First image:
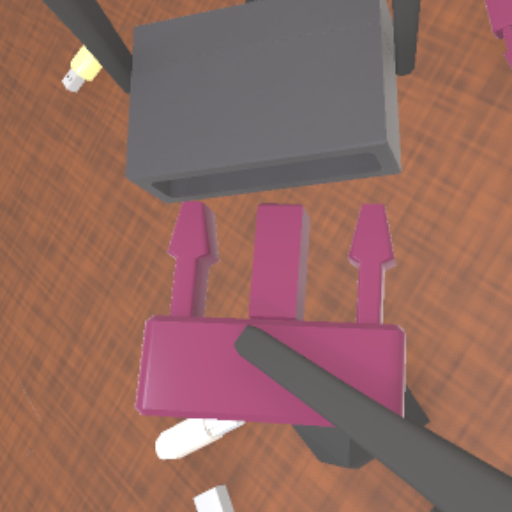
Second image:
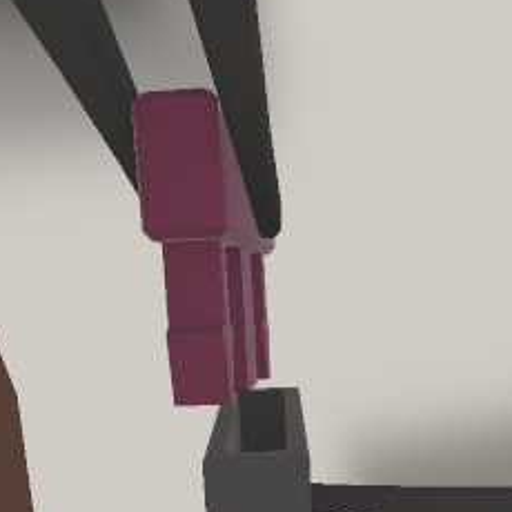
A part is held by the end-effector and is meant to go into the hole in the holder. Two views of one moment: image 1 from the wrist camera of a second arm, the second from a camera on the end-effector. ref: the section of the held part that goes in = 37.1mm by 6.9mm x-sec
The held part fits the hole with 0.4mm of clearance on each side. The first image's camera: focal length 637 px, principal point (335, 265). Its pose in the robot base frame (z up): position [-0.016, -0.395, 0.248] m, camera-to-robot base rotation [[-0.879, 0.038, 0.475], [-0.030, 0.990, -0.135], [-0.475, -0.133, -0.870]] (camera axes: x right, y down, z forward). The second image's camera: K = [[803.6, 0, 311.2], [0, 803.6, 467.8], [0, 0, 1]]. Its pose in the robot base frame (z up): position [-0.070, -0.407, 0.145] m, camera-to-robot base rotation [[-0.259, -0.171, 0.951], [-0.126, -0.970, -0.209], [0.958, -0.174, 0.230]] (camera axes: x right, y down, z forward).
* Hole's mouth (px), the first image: (264, 177)
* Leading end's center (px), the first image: (284, 209)
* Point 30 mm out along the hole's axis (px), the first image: (264, 363)
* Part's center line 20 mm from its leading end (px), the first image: (275, 329)
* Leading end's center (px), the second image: (228, 389)
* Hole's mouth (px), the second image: (259, 416)
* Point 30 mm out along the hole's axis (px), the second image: (248, 195)
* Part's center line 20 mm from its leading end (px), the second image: (219, 240)
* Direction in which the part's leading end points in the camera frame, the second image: [0.04, 0.98, 0.20]
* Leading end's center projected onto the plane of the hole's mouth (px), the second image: (230, 420)
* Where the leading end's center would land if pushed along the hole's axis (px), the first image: (284, 183)
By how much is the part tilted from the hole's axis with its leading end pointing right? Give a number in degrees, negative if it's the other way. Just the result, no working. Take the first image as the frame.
5
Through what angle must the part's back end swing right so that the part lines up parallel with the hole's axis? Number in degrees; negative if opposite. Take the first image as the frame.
5
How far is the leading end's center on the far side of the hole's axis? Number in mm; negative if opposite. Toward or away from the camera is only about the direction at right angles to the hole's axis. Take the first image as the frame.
3
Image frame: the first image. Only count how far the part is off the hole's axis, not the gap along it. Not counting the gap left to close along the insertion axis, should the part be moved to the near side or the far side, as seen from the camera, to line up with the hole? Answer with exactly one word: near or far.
near
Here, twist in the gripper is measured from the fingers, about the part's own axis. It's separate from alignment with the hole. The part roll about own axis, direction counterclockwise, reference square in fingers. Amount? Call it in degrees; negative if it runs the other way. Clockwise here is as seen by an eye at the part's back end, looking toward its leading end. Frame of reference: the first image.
0
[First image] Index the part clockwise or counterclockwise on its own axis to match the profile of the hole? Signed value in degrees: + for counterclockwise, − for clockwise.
8
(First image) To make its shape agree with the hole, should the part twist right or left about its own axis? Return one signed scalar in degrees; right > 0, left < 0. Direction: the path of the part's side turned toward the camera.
-8
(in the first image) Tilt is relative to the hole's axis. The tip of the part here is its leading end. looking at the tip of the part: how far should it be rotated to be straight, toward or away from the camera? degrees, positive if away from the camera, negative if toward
+2°
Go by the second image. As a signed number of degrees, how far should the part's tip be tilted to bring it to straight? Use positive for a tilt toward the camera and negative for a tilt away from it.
-5°
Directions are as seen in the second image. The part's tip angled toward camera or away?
toward
